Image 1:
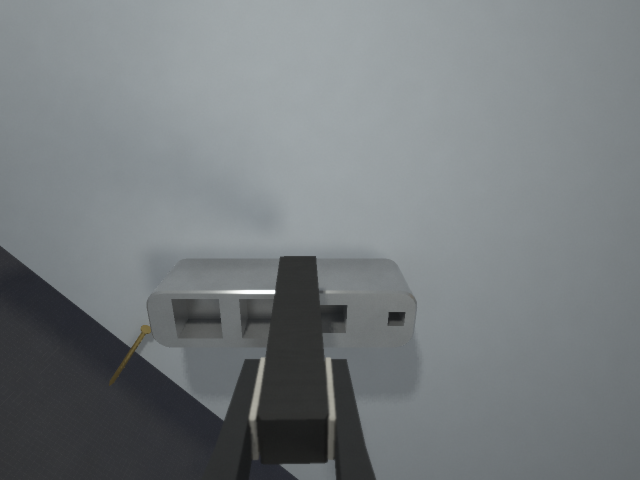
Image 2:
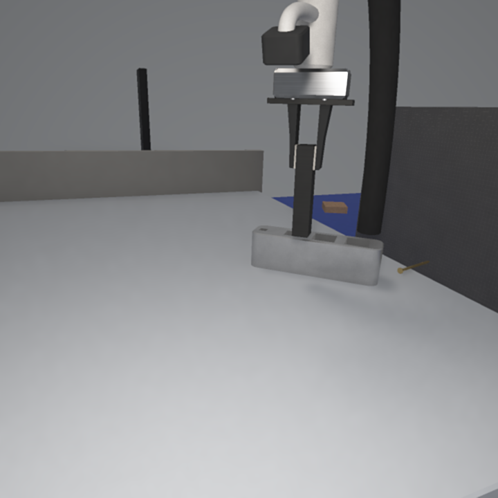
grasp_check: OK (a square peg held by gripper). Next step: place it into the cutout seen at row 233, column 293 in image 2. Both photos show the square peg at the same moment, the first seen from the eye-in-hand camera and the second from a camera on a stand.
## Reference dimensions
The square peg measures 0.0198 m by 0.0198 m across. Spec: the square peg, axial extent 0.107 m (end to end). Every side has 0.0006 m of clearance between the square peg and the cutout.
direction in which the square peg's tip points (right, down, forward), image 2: [-0.01, 0.94, 0.33]
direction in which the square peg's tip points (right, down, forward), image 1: [-0.02, -0.36, 0.93]
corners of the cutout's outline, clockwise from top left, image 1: [313, 304], [347, 304], [346, 333], [313, 333]

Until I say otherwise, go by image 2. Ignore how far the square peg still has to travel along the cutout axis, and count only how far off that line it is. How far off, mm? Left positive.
-10.7 mm

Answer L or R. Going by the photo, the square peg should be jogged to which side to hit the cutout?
L
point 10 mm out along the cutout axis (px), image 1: [331, 328]
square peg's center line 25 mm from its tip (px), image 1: [297, 294]

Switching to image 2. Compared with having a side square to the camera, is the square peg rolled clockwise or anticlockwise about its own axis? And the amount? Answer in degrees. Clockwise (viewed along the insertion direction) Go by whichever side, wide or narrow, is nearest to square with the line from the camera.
Can't tell exactly from this view: probably between 30° clockwise and 1° clockwise. I'd look again from closer, or from another side.

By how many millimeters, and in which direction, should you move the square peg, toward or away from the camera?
42.9 mm away from the camera
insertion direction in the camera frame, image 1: [0.00, -0.36, 0.93]
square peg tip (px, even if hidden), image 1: [298, 271]
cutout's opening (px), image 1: [330, 319]
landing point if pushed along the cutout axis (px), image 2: [300, 244]

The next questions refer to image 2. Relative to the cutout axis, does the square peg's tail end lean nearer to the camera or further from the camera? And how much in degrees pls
0°

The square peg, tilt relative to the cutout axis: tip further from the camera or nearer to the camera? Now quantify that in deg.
0°
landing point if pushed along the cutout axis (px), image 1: [298, 262]
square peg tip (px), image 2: [301, 235]
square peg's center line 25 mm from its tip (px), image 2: [302, 215]
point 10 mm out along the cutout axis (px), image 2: [293, 226]

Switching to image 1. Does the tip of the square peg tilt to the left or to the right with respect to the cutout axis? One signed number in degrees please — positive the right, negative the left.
-1

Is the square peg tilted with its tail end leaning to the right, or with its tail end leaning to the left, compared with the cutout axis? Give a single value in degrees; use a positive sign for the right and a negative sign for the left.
1
